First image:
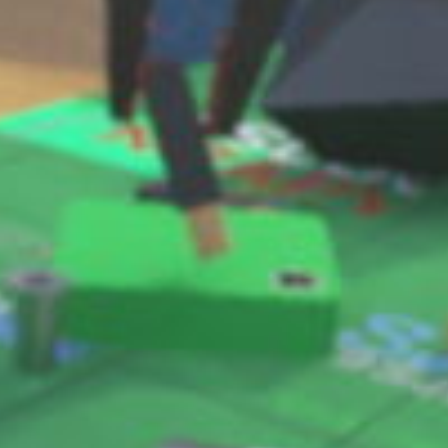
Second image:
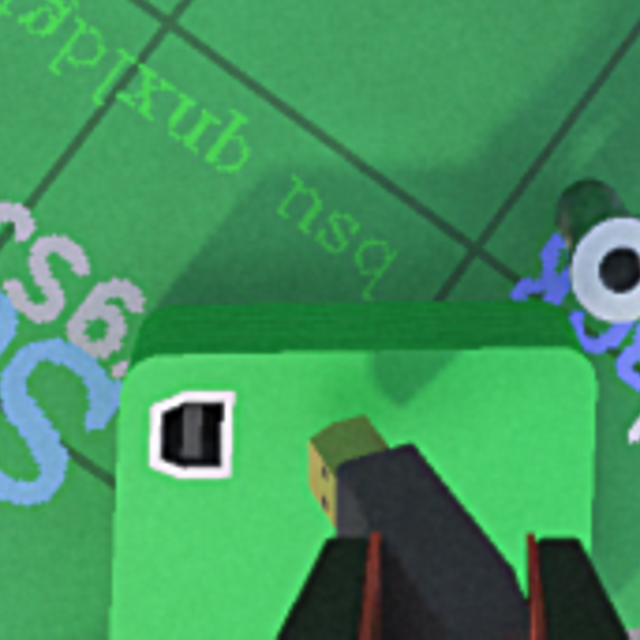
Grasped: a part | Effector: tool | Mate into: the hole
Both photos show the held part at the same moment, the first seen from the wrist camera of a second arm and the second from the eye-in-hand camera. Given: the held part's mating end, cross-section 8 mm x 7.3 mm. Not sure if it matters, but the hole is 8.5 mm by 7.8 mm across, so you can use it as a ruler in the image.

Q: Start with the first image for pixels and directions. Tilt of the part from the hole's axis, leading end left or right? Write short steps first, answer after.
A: Leading end at [214, 251]
30 mm back along its center line: [174, 117]
If it were straight, that would be at [225, 111]
The difference has a component of 50.0 px left
At about 4.95 px/mm, that's 50.0 / 4.95 = 10.1 mm
Its rear end leans asin(10.1 / 30) = 20° that way, so its leading end points right
Final answer: Right
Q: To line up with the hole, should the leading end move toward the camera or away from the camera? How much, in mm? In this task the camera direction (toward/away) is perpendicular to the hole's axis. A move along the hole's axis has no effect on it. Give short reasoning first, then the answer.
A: The first image: leading end at [214, 251], hole at [297, 280]
The second image: leading end at [336, 453], hole at [191, 434]
Let g be the gap along the axis, d the offset away from the first image's camera, and s the offset to the right in the first image
s ≈ -17.7 mm
In the first image it looks 4.4 mm out along the axis: 0.93 g + 0.36 d + 0.01 s = 4.4
In the second image it looks 0.4 mm out along the axis: 0.49 g + 0.87 d + 0.05 s = 0.4
Solving: g = 5.6 mm, d = -1.7 mm
Final answer: 1.7 mm away
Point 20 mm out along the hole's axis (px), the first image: [306, 189]
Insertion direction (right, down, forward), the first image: [-0.08, 0.96, 0.27]
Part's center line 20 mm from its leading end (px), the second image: [403, 552]
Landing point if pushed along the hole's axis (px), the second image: [335, 428]
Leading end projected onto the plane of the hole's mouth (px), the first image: [212, 275]
